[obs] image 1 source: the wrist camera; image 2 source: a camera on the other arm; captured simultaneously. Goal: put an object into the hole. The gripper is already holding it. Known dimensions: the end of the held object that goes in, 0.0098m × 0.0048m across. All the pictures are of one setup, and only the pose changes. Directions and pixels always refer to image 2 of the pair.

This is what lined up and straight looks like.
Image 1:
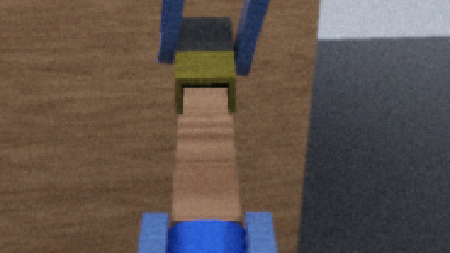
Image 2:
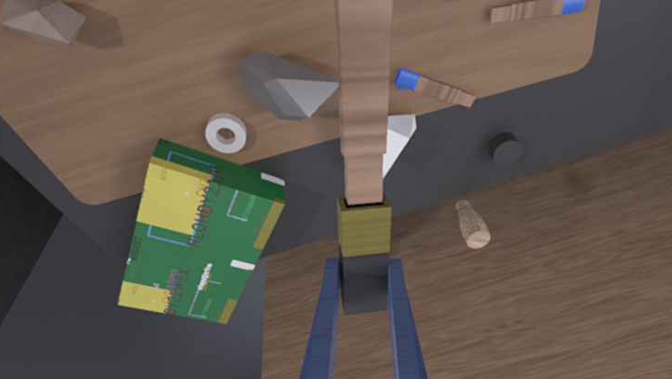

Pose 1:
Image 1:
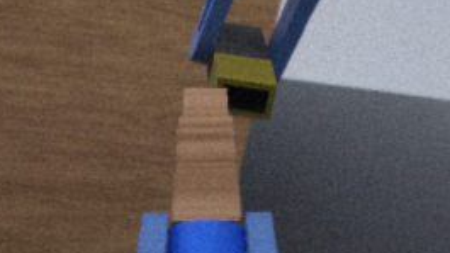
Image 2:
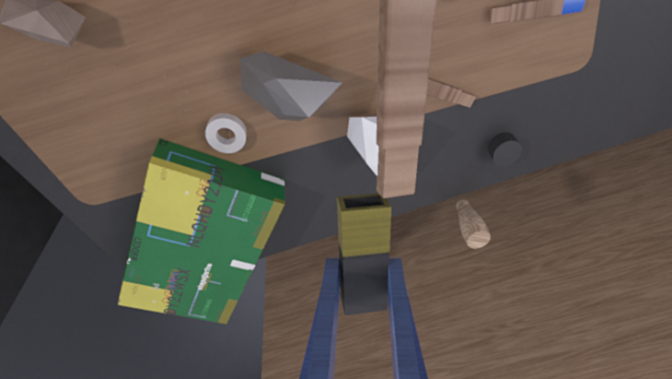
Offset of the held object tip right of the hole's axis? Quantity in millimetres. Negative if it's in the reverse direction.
9.1
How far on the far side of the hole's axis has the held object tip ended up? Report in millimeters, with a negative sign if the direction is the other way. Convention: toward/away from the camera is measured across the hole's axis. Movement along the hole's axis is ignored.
2.1
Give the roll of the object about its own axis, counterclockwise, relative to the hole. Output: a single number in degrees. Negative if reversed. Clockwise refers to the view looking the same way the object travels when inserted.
11
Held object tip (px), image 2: (395, 192)

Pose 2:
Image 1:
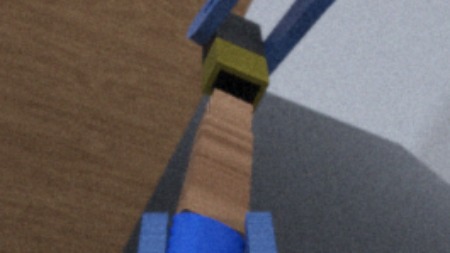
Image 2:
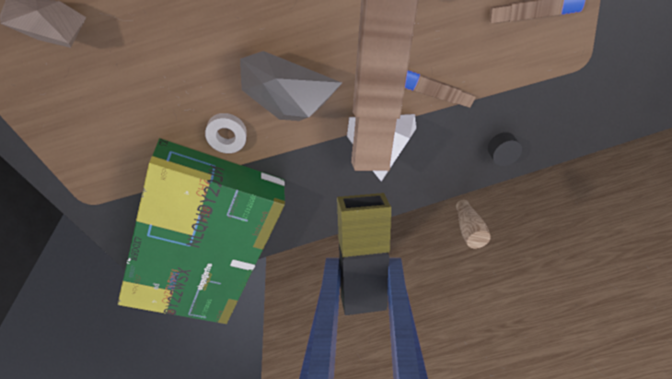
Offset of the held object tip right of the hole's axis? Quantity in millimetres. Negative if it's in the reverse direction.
1.8
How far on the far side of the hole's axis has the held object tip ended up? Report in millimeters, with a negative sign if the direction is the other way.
0.5
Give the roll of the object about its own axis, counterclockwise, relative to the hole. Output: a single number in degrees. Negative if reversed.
0
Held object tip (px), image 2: (370, 167)

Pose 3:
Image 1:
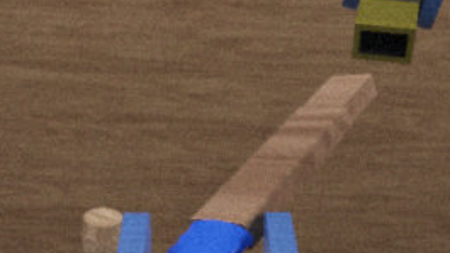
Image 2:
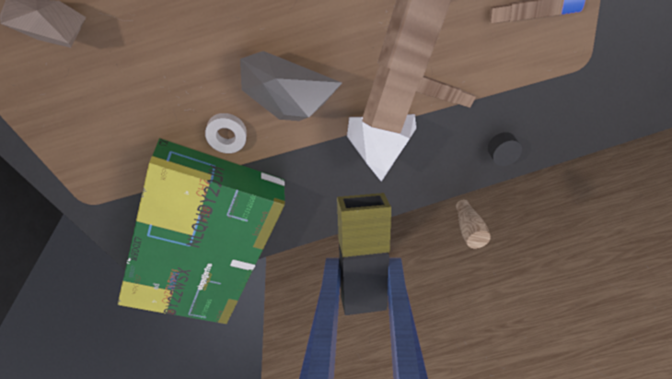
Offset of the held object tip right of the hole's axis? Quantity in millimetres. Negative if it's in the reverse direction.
4.5
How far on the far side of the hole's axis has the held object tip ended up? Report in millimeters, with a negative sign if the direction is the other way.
0.7
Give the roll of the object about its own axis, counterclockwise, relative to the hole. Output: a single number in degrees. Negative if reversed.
21
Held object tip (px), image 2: (381, 128)

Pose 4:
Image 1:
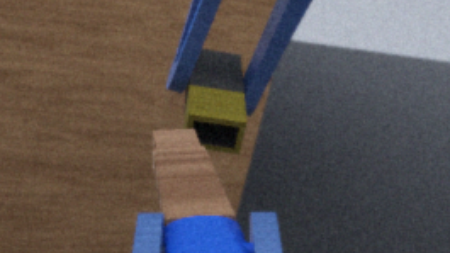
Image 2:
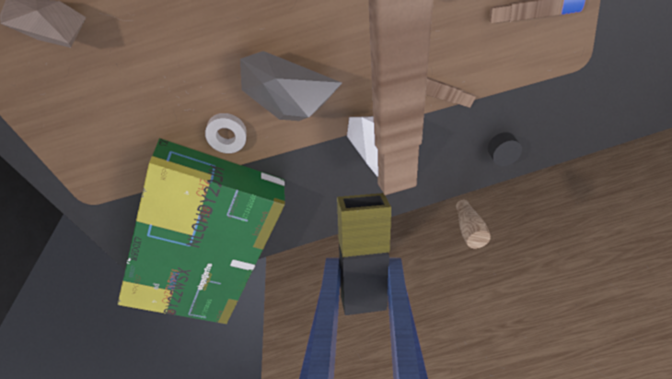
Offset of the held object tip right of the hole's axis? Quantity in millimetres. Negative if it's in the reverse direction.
9.5
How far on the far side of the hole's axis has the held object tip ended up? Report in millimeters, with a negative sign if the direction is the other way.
2.7
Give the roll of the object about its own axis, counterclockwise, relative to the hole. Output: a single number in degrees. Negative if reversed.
10
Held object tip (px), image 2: (397, 185)
